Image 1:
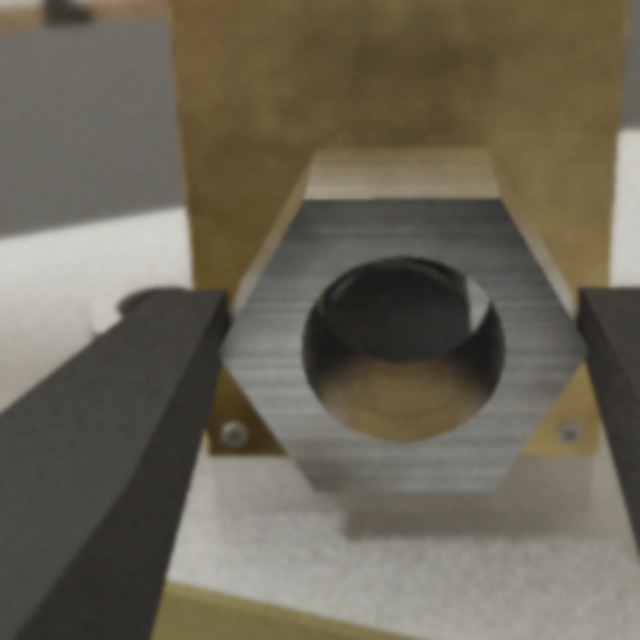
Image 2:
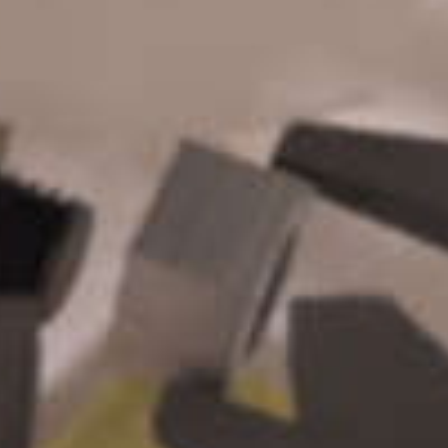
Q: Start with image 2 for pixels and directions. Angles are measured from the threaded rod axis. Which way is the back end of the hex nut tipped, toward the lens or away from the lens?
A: Toward the lens
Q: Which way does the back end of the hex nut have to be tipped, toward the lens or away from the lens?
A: Away from the lens
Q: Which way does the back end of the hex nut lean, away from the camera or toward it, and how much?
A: Toward the camera, 2 degrees.
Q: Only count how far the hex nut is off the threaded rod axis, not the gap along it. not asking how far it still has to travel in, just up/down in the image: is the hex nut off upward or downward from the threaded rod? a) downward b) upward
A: b
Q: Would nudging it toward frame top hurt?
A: Yes
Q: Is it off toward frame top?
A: Yes
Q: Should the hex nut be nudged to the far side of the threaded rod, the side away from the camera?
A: Yes
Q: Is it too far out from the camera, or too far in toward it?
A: Too far in toward the camera, 11.2 mm.
